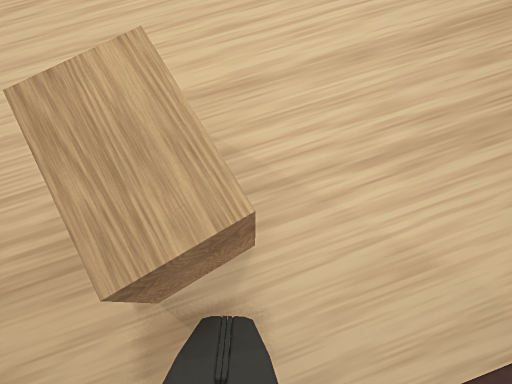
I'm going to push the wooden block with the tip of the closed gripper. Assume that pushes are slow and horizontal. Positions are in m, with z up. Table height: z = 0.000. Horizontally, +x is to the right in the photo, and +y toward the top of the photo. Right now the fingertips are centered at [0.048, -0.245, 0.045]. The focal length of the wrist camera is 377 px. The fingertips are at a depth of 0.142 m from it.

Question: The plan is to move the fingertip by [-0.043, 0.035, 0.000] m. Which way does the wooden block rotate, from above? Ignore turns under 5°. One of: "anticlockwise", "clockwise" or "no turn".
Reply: clockwise

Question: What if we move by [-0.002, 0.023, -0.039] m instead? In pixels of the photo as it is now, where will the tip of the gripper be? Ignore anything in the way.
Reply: [229, 269]

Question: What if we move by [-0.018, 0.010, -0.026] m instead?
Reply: [192, 294]

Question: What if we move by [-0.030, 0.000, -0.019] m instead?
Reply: [159, 318]

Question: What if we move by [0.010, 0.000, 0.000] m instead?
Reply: [253, 320]

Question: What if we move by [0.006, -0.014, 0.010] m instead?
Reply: [242, 363]

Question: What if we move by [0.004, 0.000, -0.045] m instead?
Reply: [241, 317]
